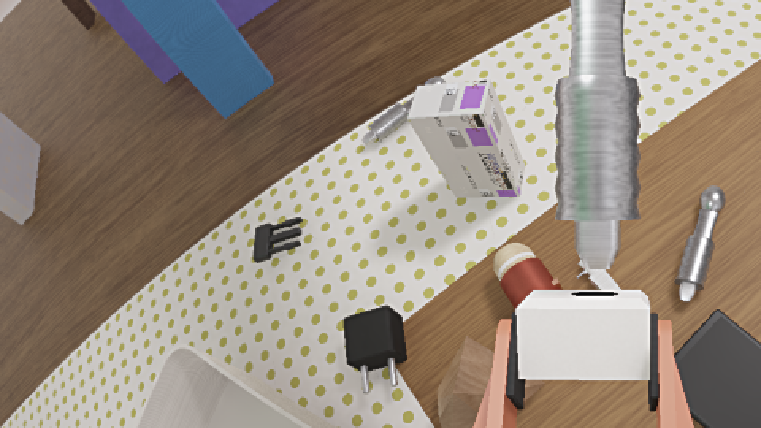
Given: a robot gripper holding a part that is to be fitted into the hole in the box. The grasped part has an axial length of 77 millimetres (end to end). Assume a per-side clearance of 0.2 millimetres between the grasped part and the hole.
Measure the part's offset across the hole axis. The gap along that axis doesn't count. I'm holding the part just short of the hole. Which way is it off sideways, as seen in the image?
Right.
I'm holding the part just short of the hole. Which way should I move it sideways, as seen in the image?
Left.
